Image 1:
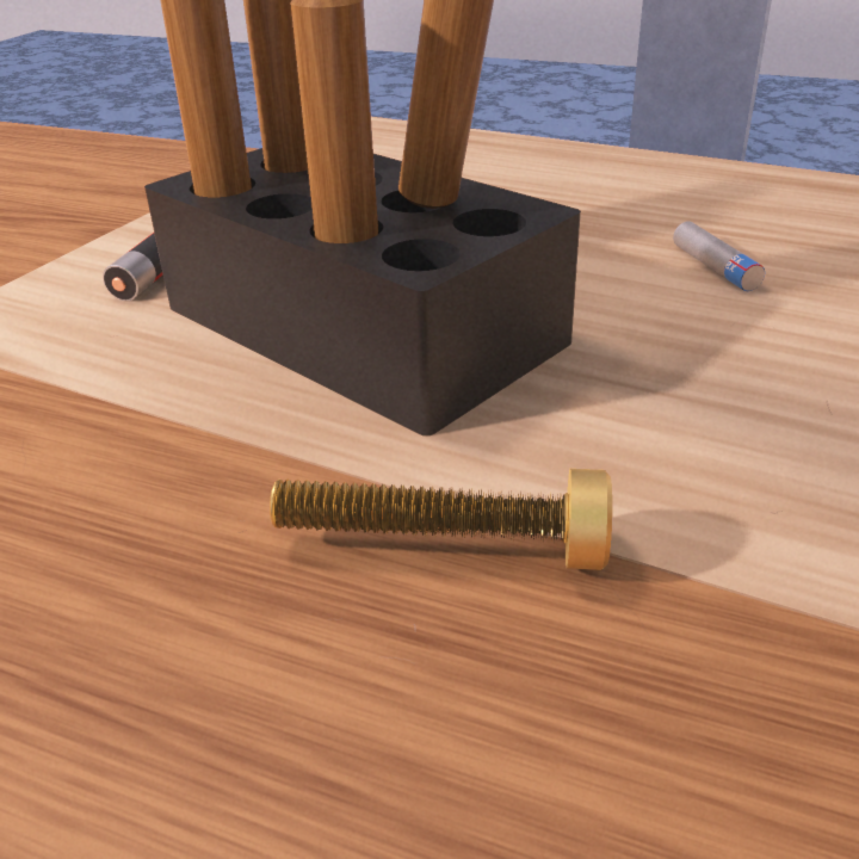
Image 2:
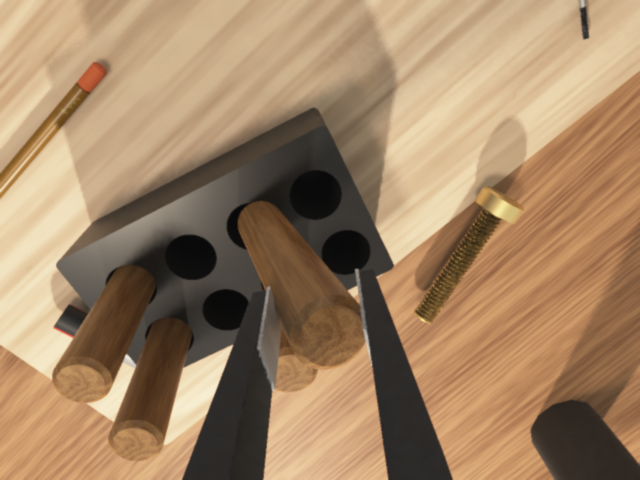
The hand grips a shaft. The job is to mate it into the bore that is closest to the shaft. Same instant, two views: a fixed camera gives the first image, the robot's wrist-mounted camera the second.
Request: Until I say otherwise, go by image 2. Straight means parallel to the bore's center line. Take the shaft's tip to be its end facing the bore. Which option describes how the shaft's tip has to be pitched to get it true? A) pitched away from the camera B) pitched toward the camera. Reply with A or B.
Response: B
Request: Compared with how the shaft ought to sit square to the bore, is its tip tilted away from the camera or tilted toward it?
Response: Away from the camera
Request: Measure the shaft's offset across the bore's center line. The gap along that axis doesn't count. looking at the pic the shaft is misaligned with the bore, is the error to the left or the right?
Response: to the right
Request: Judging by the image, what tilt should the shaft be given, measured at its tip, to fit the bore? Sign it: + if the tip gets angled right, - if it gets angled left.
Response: 9.6°
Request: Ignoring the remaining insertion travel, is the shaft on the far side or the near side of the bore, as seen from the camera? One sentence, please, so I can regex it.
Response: It is on the near side.
